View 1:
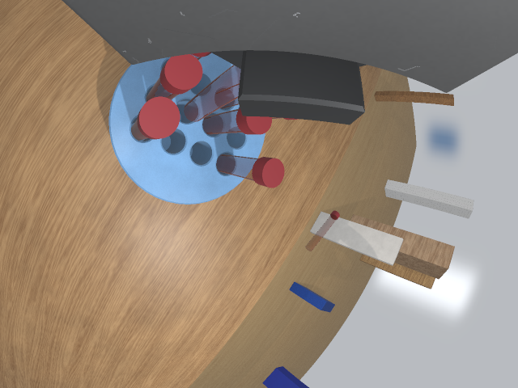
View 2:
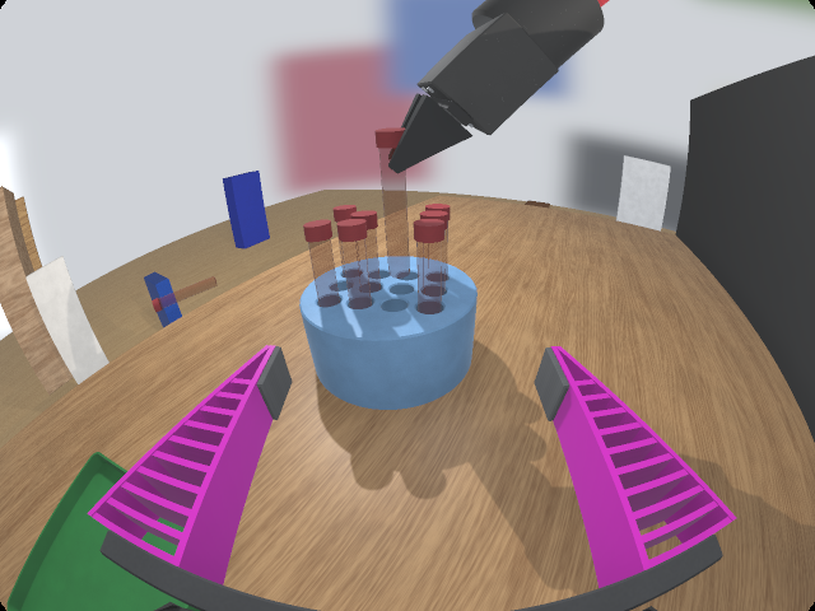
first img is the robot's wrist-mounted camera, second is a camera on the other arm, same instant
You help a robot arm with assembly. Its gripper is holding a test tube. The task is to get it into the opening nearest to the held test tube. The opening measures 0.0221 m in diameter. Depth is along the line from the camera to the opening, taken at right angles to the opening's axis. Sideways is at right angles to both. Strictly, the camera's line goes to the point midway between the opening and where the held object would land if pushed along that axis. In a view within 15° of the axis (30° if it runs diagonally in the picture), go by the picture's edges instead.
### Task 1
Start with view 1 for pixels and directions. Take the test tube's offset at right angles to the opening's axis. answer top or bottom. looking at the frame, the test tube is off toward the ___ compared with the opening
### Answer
bottom
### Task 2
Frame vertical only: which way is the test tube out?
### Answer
Toward the bottom
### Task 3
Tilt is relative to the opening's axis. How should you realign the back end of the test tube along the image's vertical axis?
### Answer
Tilt it down
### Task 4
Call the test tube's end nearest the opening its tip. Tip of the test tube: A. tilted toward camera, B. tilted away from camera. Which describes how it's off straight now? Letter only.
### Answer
A
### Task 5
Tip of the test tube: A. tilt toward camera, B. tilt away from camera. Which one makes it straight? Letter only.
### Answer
B
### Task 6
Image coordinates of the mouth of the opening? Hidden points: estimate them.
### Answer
(187, 110)
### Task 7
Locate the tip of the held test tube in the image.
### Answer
(193, 111)
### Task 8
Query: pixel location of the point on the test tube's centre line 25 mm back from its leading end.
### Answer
(207, 101)
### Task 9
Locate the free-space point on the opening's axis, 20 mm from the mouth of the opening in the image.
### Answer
(195, 107)
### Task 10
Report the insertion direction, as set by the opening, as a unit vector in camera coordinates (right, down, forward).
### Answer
[-0.63, -0.21, 0.75]
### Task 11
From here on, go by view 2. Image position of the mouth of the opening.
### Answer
(401, 288)
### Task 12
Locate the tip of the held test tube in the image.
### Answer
(399, 273)
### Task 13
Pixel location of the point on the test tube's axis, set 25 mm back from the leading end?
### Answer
(397, 248)
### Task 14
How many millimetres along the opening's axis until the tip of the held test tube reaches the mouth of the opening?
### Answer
14 mm
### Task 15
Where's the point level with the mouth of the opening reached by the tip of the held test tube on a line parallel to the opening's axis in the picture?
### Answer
(400, 287)
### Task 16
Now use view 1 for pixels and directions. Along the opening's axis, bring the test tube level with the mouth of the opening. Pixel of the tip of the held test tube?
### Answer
(188, 113)
